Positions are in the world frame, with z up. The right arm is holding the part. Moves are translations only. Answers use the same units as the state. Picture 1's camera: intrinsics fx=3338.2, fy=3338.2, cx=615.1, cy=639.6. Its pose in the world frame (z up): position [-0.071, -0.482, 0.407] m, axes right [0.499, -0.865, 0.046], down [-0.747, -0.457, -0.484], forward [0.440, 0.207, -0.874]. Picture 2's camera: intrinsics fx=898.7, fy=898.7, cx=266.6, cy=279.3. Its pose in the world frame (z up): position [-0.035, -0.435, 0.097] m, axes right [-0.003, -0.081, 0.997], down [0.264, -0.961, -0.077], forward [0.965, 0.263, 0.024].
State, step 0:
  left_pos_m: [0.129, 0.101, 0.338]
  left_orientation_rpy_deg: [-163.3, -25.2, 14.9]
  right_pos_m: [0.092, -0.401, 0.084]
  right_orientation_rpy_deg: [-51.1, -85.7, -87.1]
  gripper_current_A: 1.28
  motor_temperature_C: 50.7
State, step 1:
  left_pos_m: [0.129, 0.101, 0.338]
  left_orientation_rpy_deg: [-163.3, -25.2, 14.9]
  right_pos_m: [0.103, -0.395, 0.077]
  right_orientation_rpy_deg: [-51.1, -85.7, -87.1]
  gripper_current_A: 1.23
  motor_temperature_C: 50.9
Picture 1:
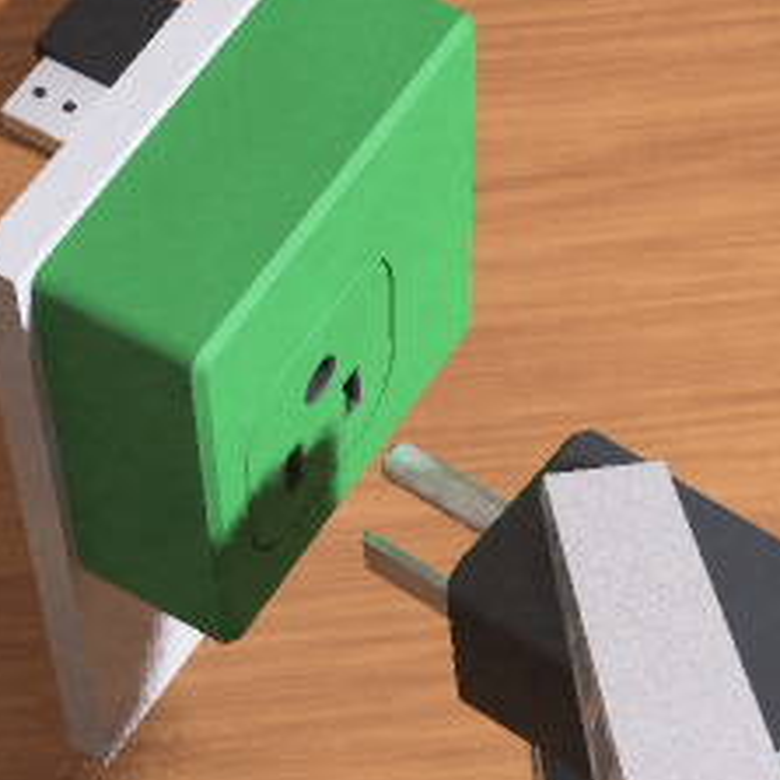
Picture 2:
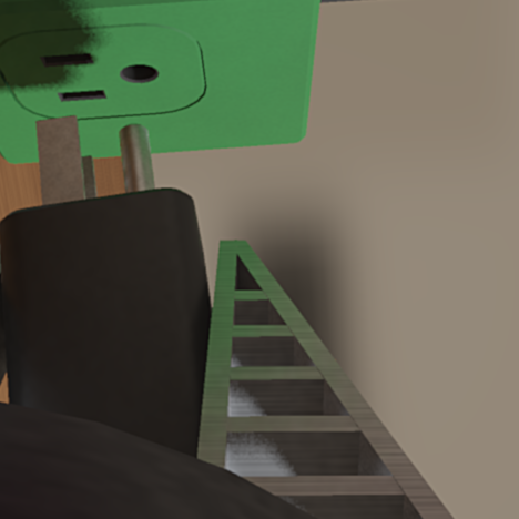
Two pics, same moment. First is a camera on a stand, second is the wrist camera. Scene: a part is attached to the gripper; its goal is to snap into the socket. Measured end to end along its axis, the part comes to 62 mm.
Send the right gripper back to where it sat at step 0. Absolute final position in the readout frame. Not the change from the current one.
[0.092, -0.401, 0.084]
